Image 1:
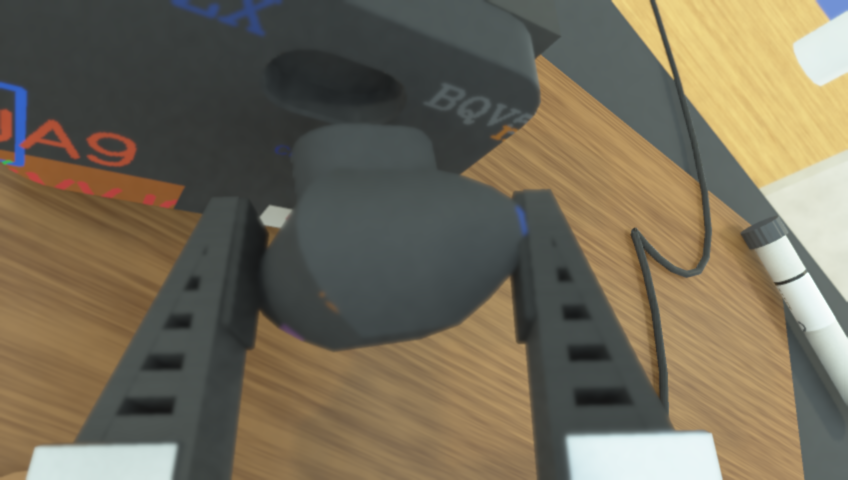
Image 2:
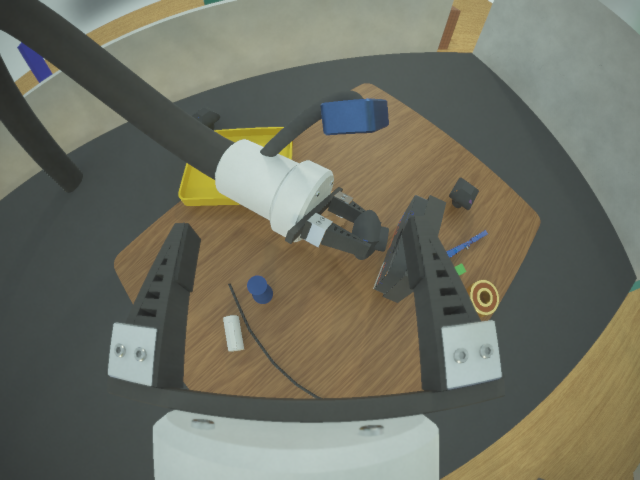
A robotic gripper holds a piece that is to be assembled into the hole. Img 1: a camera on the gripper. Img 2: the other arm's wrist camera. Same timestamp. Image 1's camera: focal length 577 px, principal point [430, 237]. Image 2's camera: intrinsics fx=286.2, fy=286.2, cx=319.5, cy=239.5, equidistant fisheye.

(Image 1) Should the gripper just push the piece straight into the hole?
Not yet. Tilt the piece's rear end 7° left and 8° to the near side, pivoting on its leading end. Roll it 8° clockwise, as seen from its rear end. Shift the piece 4.3 mm left and 0.7 mm to the near side. Then push it straight in.
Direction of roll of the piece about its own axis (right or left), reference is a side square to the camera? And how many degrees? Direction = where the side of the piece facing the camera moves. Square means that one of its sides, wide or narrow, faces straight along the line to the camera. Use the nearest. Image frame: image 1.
23° right
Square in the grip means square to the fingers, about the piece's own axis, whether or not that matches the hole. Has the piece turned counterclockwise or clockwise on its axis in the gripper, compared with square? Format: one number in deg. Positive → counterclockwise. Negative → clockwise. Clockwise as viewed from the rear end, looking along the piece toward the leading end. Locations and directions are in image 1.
-27
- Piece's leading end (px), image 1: [362, 145]
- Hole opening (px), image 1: [335, 92]
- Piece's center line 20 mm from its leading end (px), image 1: [382, 262]
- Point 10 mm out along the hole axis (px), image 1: [335, 142]
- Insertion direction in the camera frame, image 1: [-0.07, -0.92, 0.39]
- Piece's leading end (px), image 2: [386, 239]
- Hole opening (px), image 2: [397, 240]
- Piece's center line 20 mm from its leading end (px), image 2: [364, 235]
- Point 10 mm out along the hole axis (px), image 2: [387, 236]
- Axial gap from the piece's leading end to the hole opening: 10.0 mm
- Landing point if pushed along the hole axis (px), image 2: [396, 244]
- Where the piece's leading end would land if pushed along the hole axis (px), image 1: [361, 95]
